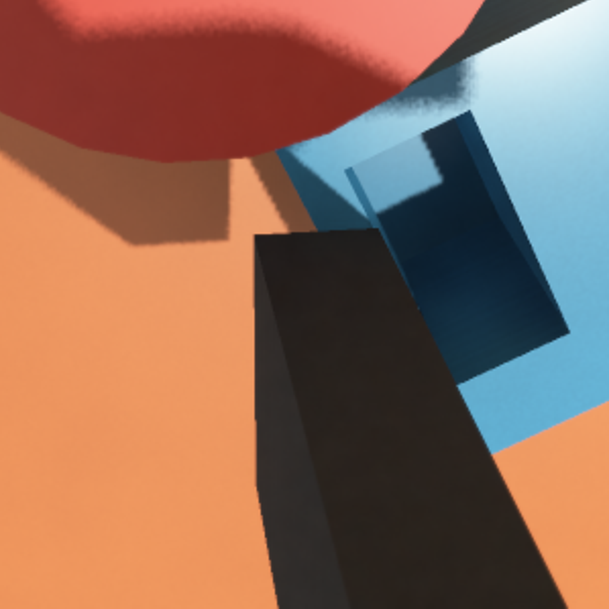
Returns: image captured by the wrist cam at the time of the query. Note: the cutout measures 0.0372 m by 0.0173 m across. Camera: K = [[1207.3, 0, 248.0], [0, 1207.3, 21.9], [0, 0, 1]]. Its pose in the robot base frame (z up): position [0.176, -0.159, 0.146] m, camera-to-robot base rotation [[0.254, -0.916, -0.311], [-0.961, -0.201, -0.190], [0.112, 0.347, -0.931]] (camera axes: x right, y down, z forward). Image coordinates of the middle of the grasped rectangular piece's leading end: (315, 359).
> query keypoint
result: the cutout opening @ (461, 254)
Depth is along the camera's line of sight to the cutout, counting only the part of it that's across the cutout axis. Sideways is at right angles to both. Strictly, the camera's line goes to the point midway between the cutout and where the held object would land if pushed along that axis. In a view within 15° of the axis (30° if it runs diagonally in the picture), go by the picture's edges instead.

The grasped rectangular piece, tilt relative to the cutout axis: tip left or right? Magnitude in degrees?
Left, 2°

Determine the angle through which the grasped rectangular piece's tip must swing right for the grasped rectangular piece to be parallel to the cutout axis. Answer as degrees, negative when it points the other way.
2

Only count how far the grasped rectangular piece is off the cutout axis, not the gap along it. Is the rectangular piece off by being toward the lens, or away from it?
Away from the lens, 6 mm.

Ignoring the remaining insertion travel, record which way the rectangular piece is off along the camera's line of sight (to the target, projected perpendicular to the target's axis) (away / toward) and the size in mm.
Away, 6 mm

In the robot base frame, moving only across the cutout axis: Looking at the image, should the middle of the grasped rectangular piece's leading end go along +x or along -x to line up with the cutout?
+x

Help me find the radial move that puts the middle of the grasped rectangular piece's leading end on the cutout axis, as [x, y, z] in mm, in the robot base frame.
[17.5, -15.2, 0.0]

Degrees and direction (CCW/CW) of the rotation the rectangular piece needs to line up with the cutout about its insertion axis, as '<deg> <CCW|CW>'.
25 CCW

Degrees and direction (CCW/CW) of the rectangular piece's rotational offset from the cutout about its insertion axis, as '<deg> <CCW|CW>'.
25 CW

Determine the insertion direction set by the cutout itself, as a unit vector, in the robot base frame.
[0.00, 0.00, -1.00]

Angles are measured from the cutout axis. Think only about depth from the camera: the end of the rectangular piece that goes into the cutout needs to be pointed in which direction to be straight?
Toward the camera

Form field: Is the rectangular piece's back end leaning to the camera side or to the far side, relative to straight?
The back end leans 6° to the camera side.

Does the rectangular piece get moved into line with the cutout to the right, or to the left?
right

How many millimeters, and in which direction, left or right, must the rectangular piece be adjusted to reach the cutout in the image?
22 mm, right
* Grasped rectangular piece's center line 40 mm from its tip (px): (380, 572)
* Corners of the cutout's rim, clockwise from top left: (343, 170), (470, 109), (570, 332), (453, 387)
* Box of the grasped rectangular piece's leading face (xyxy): [253, 228, 378, 483]
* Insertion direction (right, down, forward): [-0.11, -0.35, 0.93]
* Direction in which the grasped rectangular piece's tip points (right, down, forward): [-0.11, -0.25, 0.96]
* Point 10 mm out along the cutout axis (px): (484, 298)
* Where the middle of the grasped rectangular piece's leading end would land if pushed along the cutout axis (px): (312, 349)
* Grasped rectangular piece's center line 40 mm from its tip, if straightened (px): (381, 605)
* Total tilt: 6°
